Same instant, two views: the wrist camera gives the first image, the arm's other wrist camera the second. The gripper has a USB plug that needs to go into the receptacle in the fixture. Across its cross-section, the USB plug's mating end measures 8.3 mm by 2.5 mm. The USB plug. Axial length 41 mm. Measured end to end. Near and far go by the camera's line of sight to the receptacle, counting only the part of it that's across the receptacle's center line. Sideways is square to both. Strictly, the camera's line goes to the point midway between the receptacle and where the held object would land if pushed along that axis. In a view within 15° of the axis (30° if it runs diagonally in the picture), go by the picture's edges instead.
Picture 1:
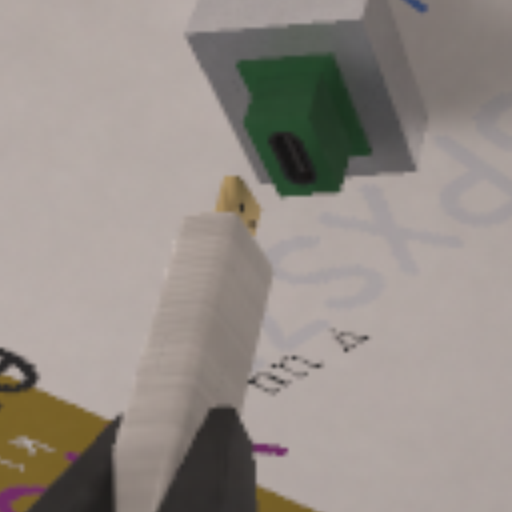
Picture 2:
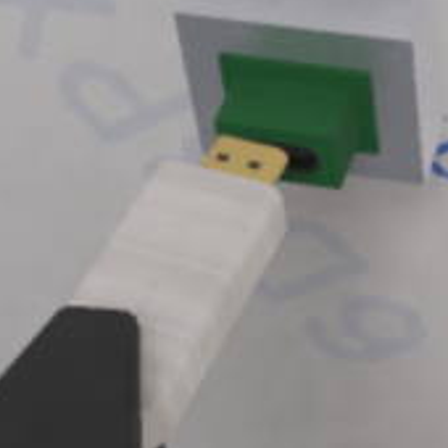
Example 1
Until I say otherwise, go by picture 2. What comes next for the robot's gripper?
Swing the USB plug's tail end 6.3 degrees right, pivoting on its tip. Move the USB plug 2.6 mm right and 4.7 mm farther from the camera. Then guide it straight in.

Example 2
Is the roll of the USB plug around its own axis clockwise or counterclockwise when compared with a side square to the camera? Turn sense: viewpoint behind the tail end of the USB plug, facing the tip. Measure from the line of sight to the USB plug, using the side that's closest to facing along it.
Counterclockwise
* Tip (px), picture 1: (243, 193)
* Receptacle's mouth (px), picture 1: (293, 158)
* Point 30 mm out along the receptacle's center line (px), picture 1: (235, 368)
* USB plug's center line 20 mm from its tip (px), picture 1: (203, 343)
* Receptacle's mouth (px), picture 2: (277, 155)
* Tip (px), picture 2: (253, 149)
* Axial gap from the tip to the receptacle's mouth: 4.7 mm
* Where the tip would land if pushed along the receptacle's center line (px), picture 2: (266, 119)
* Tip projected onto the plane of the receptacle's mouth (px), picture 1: (251, 164)

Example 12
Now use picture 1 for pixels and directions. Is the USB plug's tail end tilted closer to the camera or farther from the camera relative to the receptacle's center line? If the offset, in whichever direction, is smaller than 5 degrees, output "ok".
Farther

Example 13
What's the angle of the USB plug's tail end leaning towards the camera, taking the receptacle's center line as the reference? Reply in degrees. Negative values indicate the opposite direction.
-6.2

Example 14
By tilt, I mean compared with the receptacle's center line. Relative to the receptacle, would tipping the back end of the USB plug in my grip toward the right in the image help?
No

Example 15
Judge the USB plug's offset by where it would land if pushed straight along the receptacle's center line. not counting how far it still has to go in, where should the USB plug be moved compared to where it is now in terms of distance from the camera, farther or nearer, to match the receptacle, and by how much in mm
nearer, 3.0 mm
